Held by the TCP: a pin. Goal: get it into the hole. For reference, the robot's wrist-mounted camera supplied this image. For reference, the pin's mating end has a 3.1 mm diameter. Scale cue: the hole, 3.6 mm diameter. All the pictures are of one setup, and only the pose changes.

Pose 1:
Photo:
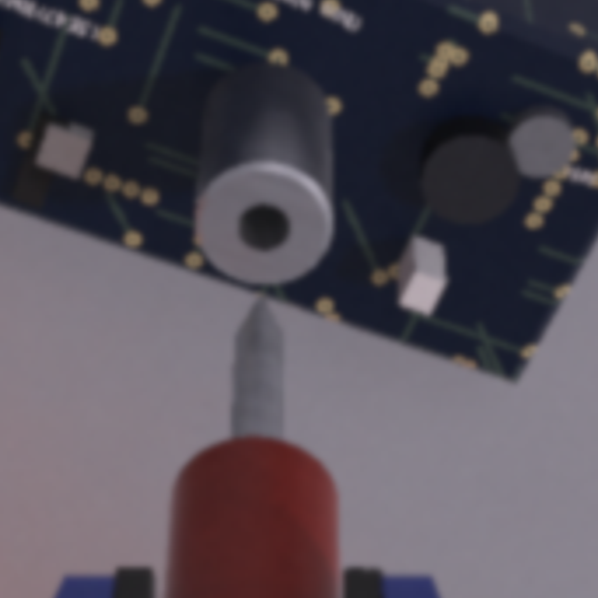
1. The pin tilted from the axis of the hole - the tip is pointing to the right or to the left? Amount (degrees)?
0°

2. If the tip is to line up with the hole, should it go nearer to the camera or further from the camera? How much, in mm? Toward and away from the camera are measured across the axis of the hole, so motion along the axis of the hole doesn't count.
0.0 mm

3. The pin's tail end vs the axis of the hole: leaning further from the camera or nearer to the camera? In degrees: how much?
0°
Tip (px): (260, 299)

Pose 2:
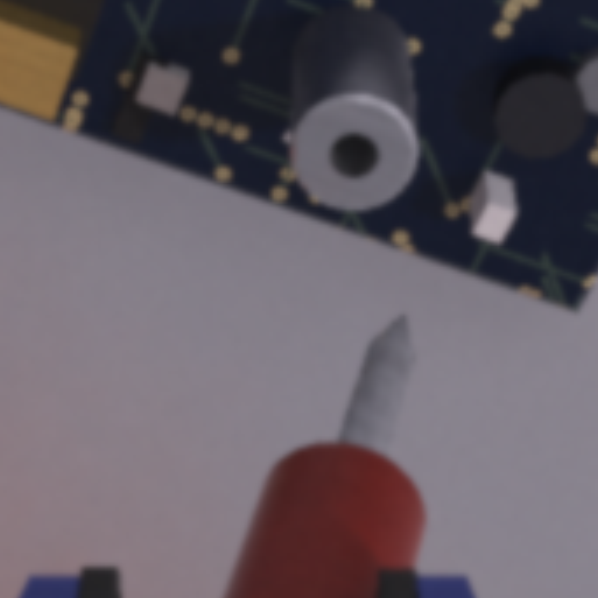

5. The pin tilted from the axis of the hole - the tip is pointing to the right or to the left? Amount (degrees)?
Right, 11°

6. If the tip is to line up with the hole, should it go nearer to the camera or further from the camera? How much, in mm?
Further, 1.2 mm

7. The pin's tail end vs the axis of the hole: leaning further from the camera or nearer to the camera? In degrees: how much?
Nearer, 2°
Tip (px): (403, 317)

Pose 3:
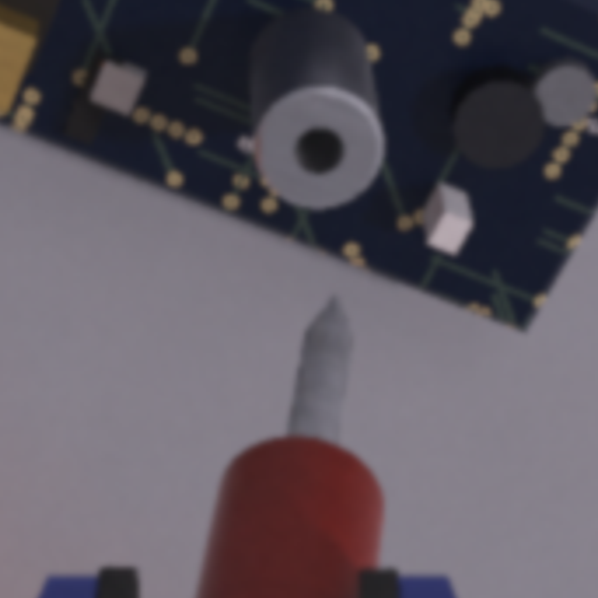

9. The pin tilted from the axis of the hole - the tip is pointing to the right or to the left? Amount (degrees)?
Right, 9°

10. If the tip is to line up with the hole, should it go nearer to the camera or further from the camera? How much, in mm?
Nearer, 0.1 mm

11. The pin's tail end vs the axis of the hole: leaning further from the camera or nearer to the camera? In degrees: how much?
Further, 3°
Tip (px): (335, 298)

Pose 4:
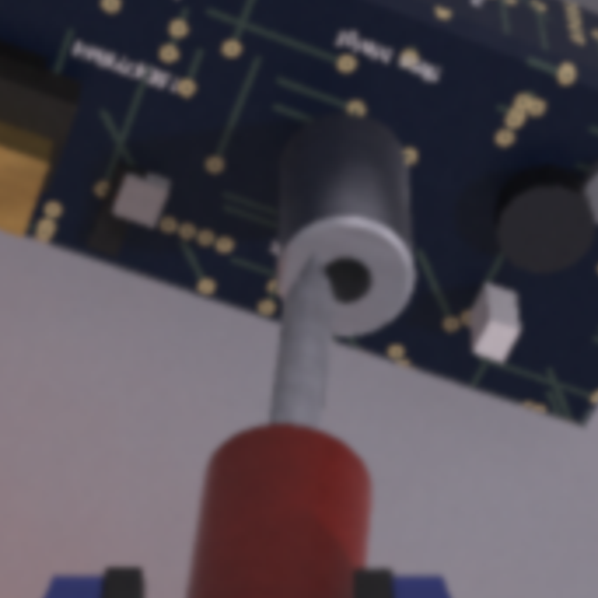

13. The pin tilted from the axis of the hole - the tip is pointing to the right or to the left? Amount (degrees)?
Right, 4°

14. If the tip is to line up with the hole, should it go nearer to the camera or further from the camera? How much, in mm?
Further, 6.1 mm

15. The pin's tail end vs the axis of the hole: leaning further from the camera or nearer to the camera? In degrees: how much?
Further, 6°
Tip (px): (315, 255)

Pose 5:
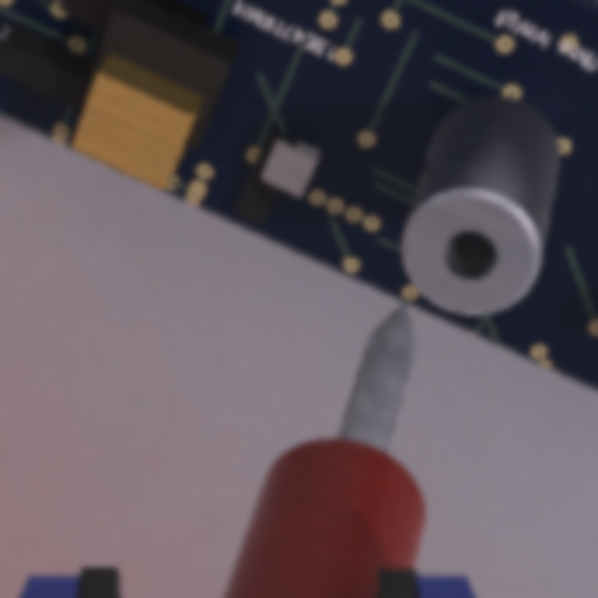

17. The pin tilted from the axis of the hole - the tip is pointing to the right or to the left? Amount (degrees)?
0°

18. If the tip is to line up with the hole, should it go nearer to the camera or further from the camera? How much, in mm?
Nearer, 0.9 mm

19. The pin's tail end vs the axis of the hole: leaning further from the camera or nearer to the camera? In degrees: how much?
Further, 3°
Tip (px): (404, 305)

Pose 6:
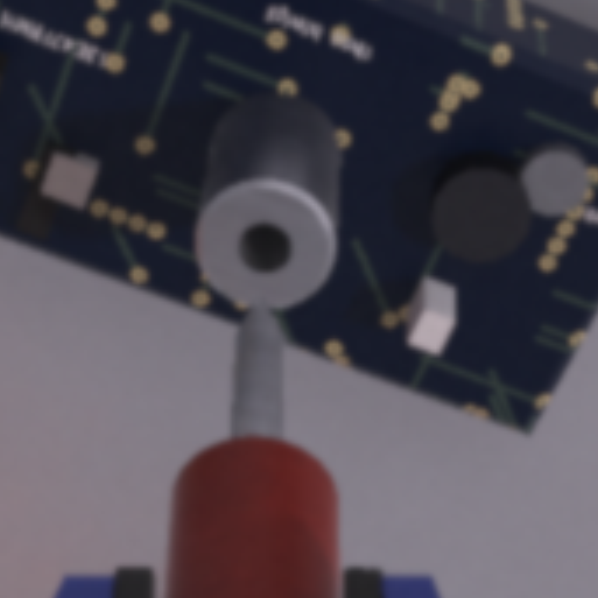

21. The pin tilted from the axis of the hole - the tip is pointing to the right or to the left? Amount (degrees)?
Left, 3°

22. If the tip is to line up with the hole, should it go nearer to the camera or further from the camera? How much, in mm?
Nearer, 1.1 mm

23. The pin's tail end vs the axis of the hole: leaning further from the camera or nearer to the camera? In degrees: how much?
Further, 4°
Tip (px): (260, 299)
